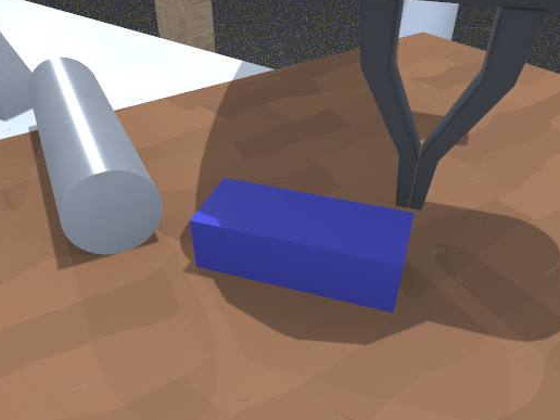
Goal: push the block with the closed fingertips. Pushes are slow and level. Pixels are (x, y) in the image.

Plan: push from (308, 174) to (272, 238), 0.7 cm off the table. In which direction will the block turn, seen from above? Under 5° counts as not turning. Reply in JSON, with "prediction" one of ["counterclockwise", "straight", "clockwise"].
{"prediction": "counterclockwise"}
